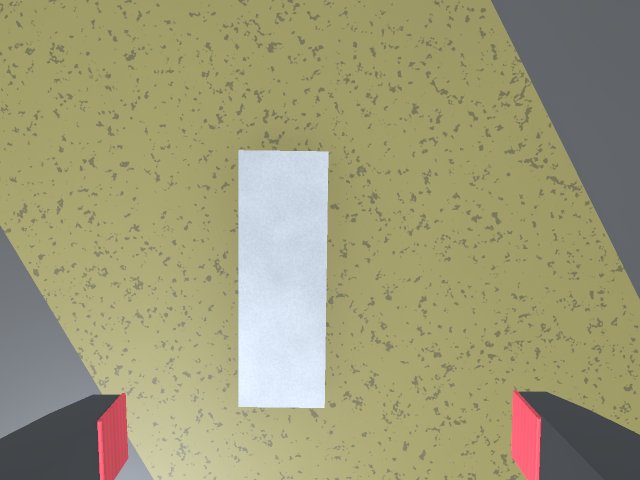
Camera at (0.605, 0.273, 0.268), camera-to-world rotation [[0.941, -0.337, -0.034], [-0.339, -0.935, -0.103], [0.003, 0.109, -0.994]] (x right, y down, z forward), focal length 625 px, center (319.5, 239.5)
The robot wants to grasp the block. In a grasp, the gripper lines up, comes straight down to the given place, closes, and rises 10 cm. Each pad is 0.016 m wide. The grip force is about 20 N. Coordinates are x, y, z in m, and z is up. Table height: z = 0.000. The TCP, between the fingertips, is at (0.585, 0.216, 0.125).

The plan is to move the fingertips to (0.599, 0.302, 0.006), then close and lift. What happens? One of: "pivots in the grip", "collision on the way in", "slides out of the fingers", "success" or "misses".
misses
